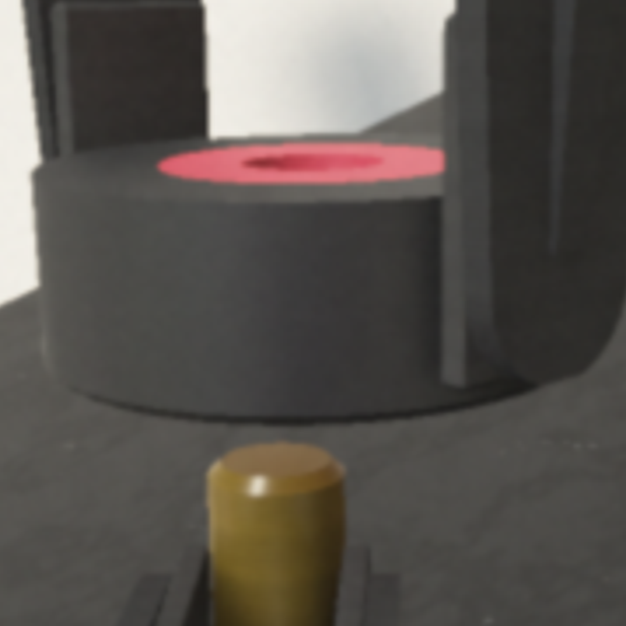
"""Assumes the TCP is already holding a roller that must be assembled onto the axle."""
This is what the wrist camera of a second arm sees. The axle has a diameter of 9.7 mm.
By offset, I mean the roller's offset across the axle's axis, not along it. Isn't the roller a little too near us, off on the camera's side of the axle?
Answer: No
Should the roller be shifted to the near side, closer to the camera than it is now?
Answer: Yes
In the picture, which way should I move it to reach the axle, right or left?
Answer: left
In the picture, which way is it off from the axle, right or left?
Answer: right
